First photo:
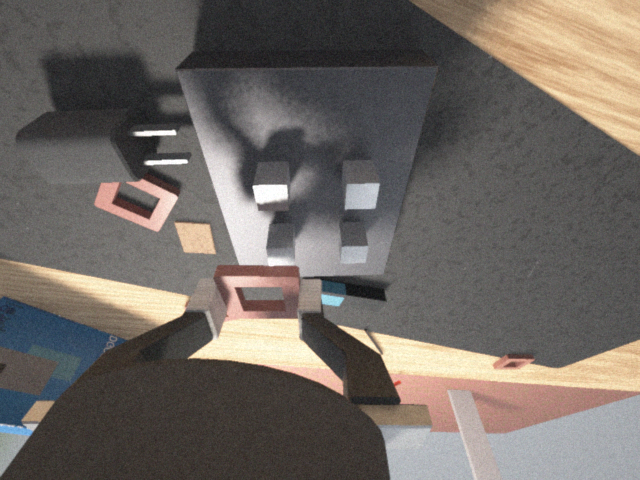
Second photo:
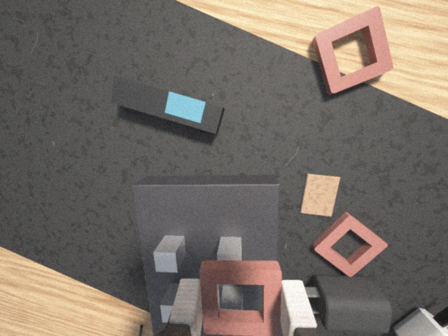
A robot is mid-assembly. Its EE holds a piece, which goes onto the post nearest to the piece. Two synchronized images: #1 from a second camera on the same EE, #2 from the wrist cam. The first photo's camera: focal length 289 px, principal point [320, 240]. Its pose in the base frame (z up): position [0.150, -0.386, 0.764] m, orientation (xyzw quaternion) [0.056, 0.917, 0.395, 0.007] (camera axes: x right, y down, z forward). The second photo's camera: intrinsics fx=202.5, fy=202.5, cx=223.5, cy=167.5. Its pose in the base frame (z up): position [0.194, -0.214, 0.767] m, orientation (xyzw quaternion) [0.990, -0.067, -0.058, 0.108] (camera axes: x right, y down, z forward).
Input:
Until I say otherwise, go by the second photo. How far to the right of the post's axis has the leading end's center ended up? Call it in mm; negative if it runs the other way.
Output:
6.2

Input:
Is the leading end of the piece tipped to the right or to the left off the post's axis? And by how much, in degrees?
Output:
left, 2°
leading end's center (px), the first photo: [263, 288]
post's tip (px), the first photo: [280, 256]
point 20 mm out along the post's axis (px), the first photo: [277, 293]
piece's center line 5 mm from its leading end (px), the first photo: [261, 298]
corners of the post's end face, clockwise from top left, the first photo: [265, 248], [292, 247], [294, 264], [269, 265]
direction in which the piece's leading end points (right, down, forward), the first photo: [0.01, -0.73, 0.69]
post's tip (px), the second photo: [229, 264]
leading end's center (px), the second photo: [240, 292]
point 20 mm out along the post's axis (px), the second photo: [225, 296]
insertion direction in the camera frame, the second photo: [0.10, -0.22, 0.97]
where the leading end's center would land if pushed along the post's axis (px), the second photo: [241, 265]
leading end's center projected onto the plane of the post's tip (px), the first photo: [267, 257]

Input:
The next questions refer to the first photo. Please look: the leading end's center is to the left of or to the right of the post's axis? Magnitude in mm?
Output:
left, 6.1 mm

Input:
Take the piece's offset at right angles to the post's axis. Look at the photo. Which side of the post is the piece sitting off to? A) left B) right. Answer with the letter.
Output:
A
